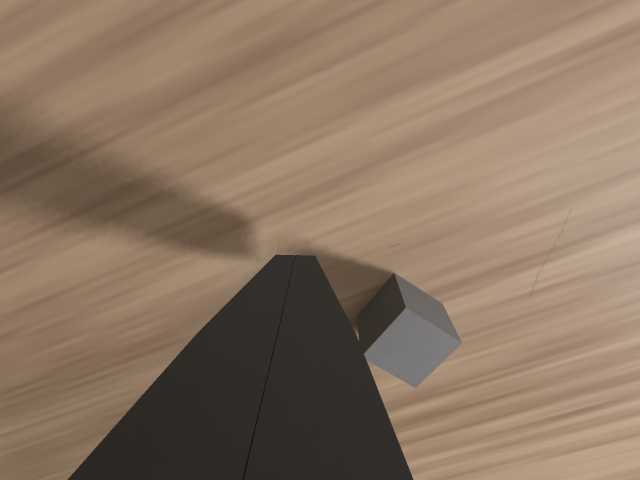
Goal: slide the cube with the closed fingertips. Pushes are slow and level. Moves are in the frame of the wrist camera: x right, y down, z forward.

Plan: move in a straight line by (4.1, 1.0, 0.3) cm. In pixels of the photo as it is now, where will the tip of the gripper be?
(407, 300)

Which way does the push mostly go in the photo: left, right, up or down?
right

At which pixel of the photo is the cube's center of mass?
(404, 328)

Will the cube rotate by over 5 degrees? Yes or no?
Yes

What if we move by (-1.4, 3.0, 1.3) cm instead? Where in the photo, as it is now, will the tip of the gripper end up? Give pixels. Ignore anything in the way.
(262, 347)

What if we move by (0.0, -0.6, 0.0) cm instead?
(296, 257)

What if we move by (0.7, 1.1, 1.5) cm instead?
(314, 299)
